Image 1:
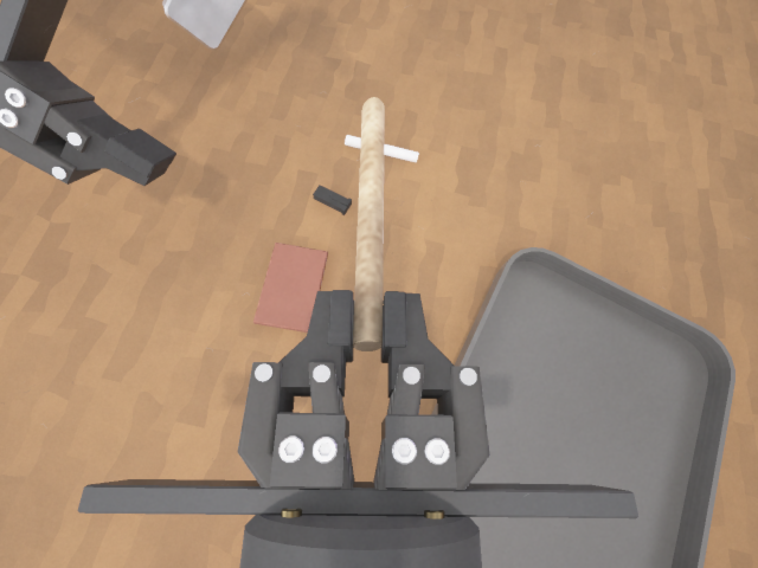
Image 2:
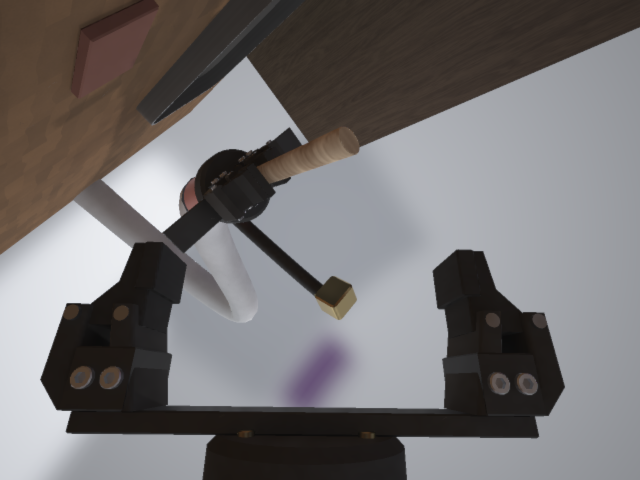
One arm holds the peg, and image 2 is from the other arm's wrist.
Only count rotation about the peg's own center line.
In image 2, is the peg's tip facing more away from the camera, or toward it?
Toward
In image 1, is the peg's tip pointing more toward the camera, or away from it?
Away
